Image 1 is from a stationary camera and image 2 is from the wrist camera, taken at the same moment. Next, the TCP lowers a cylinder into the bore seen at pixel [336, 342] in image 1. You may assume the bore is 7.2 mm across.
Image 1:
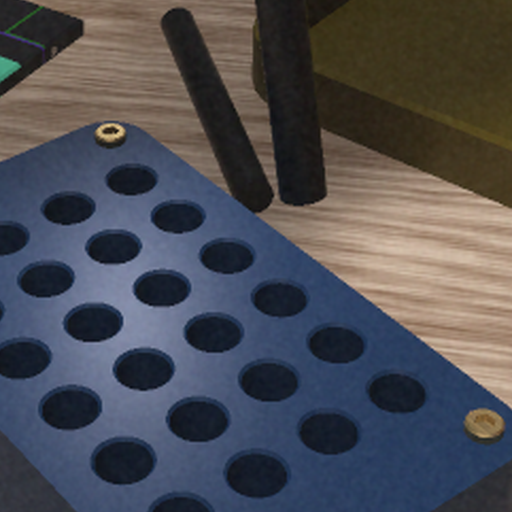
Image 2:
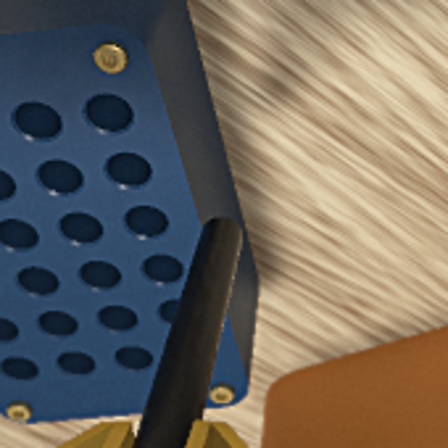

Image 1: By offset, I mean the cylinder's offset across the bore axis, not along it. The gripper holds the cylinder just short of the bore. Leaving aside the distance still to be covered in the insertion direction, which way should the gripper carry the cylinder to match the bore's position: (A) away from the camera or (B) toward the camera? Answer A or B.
B

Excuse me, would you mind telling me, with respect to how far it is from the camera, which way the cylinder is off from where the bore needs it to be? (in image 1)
Too far from the camera

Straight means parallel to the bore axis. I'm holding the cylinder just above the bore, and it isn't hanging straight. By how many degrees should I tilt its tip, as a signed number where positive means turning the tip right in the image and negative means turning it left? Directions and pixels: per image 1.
-8°

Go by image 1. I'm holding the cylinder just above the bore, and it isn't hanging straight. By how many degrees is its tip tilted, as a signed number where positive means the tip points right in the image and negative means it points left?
8°

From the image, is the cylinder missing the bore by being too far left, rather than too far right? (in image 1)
Yes

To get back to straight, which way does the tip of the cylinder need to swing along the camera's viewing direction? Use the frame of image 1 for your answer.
Away from the camera

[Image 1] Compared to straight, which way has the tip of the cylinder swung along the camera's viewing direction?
Toward the camera

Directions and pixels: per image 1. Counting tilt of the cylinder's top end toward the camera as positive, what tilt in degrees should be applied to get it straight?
11°
